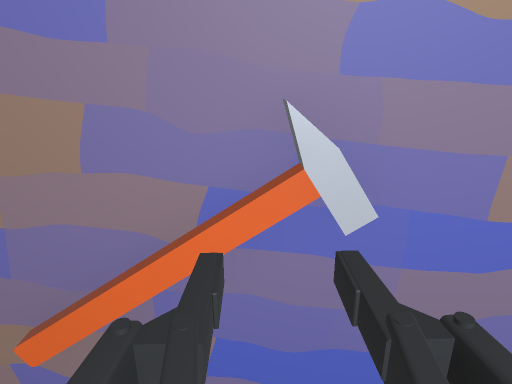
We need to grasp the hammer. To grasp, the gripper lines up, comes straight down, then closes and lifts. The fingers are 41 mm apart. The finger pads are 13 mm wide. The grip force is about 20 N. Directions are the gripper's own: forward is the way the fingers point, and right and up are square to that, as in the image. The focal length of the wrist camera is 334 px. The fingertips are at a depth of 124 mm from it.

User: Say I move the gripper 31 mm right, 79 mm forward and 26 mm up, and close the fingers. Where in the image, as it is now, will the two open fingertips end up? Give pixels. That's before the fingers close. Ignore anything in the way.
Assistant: (285, 154) and (357, 154)

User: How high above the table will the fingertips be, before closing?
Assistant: 16 mm

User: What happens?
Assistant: It's held firmly, and lifts cleanly.
